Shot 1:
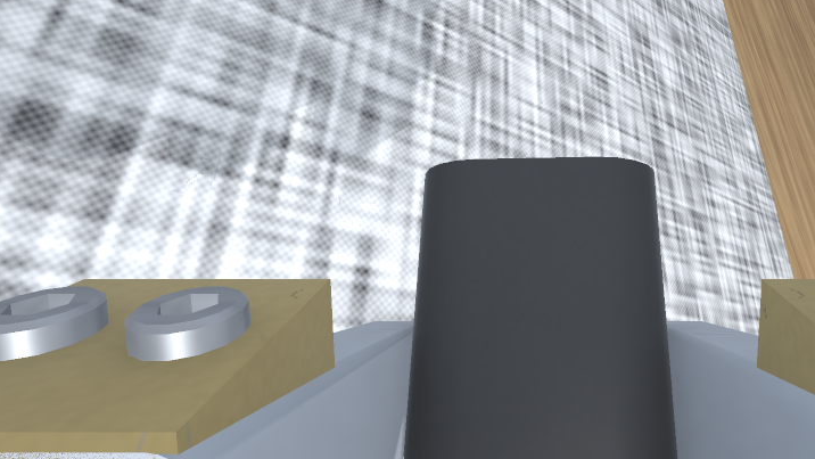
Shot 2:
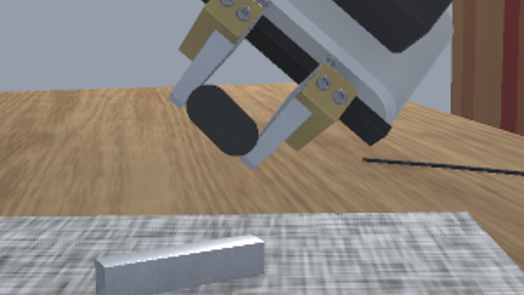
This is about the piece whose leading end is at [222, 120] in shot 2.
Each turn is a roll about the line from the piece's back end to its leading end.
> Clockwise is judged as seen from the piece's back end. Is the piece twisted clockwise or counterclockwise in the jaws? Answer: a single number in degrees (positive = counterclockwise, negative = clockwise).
4

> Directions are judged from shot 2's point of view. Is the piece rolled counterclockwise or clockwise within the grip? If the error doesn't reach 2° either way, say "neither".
Clockwise
